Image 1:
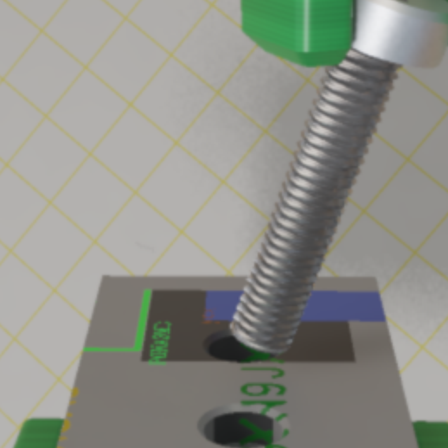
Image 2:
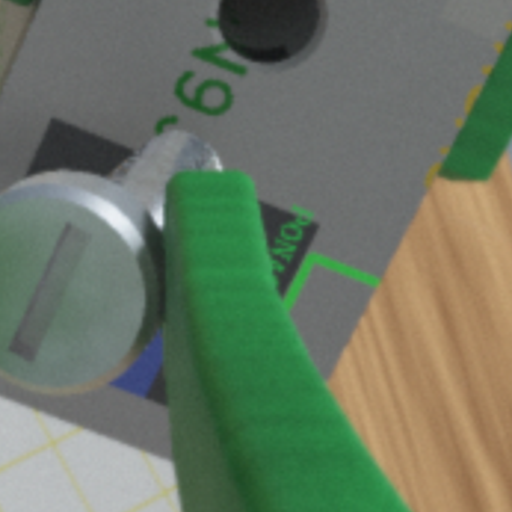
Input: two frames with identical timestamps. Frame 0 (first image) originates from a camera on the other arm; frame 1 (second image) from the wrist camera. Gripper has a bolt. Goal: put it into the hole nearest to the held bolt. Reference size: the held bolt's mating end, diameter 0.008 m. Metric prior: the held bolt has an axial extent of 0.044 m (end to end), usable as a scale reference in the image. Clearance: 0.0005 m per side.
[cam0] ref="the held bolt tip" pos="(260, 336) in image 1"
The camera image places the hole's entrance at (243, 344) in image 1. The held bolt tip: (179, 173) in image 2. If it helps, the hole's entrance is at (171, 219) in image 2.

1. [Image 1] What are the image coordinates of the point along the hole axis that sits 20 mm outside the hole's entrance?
(244, 195)

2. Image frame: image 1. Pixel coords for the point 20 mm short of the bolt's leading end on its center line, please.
(315, 191)

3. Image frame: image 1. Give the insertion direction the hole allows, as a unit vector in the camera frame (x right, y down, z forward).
[0.00, 0.89, 0.46]

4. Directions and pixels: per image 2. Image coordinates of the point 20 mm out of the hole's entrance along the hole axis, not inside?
(183, 312)

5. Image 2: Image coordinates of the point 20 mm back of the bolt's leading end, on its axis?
(128, 220)

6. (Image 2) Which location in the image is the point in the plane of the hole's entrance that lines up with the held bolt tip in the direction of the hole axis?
(177, 157)

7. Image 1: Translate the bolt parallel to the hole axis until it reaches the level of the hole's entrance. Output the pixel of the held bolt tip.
(259, 364)

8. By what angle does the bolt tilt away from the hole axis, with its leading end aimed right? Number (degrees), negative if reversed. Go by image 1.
-18

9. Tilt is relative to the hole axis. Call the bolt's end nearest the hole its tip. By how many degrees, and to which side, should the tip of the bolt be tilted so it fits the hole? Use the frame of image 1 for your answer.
18° to the right

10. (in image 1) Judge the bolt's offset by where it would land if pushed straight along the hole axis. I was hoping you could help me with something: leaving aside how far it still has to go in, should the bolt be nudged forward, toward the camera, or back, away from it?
back

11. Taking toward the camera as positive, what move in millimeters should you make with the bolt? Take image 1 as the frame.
-6 mm

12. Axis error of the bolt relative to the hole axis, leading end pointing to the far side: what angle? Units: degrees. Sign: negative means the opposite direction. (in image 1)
+3

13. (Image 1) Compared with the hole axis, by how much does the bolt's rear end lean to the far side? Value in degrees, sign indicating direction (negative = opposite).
-3
